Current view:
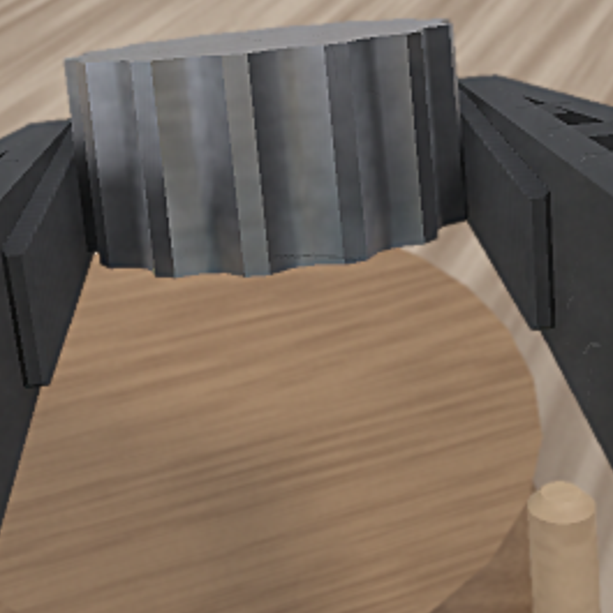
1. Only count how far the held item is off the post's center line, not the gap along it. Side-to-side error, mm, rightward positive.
-25 mm
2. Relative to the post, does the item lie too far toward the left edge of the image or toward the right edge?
It lies too far toward the left edge.
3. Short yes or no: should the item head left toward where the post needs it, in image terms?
No
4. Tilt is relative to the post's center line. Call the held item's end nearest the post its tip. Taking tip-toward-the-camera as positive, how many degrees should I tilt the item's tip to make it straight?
-4 degrees
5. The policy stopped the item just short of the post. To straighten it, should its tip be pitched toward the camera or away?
Its tip should be pitched away from the camera.
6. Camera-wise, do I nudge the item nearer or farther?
farther
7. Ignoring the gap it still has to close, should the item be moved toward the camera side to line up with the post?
No
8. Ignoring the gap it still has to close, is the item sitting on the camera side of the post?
Yes
